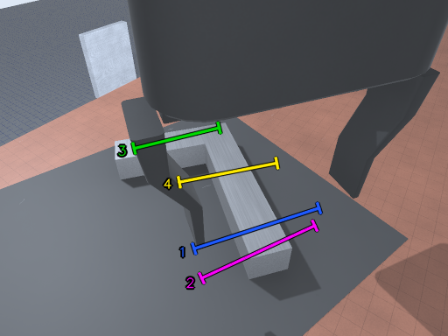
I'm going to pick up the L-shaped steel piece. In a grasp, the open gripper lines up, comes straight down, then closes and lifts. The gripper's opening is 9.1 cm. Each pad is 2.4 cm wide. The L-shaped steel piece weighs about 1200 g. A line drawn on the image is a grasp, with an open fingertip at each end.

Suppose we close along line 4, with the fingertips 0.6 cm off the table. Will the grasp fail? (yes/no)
no
